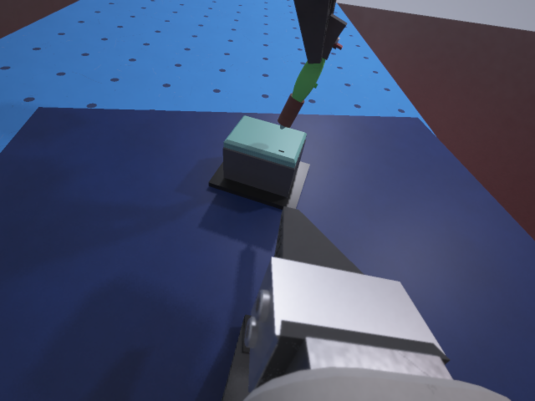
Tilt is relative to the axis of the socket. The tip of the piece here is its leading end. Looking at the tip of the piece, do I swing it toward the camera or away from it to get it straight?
Toward
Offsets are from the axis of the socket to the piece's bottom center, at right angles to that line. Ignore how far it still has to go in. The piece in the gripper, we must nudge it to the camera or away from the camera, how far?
To the camera, 9.8 mm.
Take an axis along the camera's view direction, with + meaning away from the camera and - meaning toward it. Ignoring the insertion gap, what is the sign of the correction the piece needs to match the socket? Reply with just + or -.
-
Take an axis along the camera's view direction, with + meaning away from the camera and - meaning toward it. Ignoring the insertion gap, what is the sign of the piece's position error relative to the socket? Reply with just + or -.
+
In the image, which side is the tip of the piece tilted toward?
Left
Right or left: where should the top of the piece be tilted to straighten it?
left
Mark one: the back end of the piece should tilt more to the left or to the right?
left
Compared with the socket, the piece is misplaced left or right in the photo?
Left
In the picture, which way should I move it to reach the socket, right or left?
right
